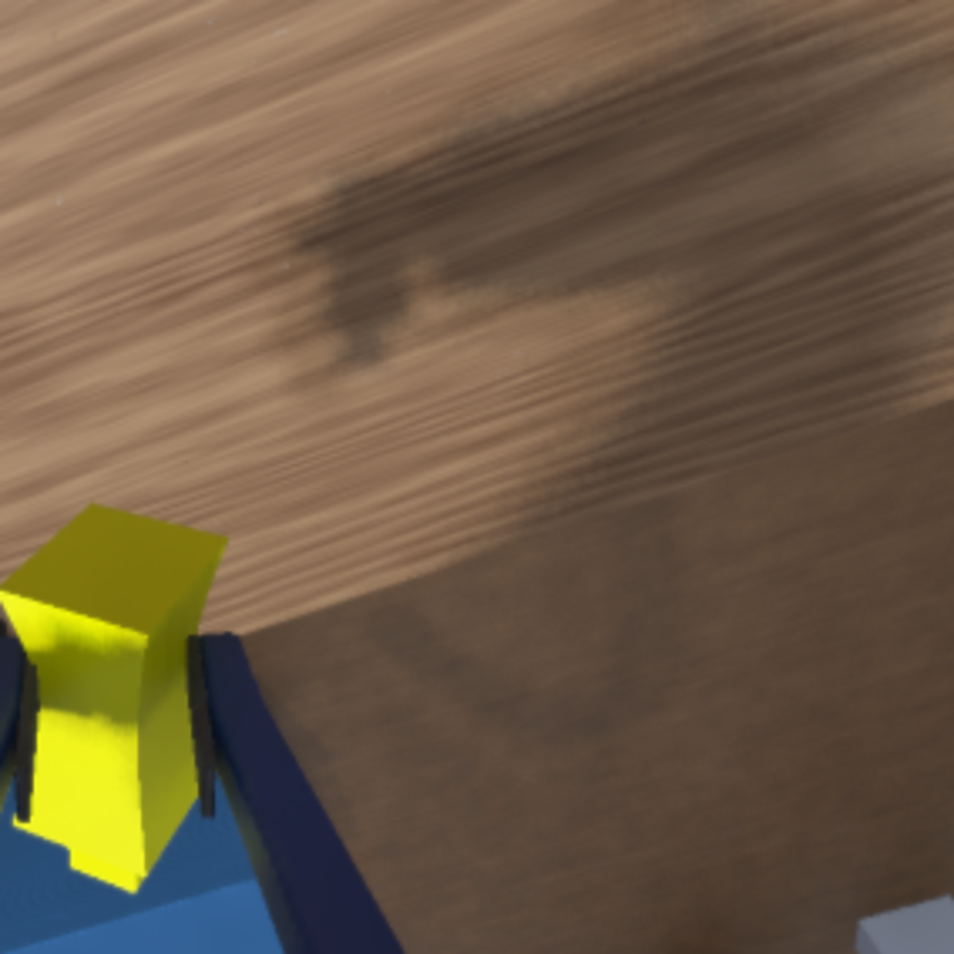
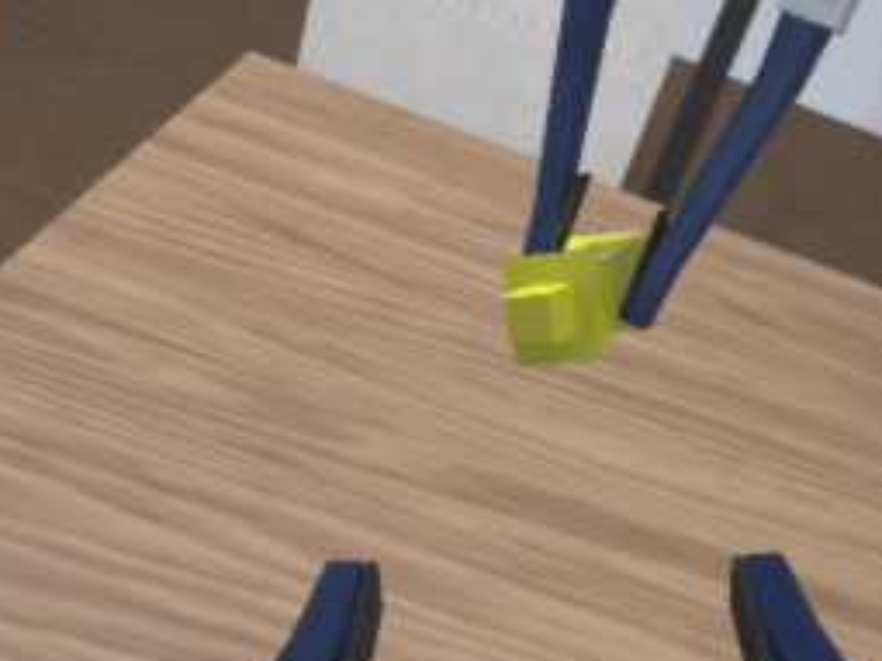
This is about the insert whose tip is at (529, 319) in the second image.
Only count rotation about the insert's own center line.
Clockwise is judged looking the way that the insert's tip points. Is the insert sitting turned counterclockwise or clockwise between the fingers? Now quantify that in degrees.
clockwise, 29 degrees
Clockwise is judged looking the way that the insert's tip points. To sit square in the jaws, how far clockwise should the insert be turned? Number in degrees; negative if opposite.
-29
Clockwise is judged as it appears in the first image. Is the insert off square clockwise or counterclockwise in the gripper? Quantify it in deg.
clockwise, 29 degrees
